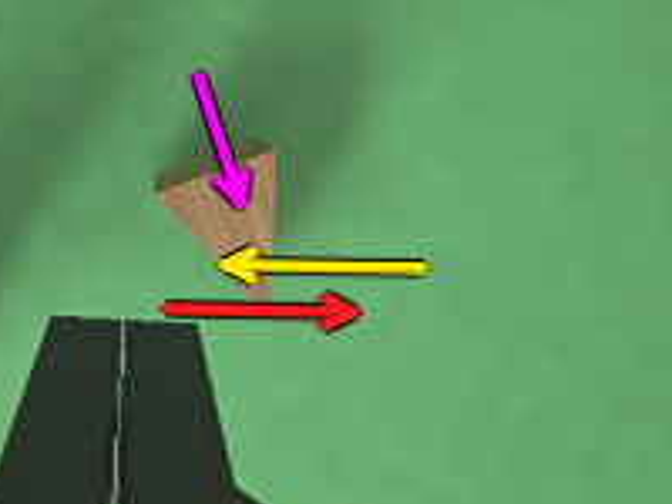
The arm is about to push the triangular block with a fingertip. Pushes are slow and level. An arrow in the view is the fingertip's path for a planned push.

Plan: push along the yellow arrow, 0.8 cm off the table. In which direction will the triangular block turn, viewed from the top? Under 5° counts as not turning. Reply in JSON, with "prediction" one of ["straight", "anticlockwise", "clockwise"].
{"prediction": "clockwise"}
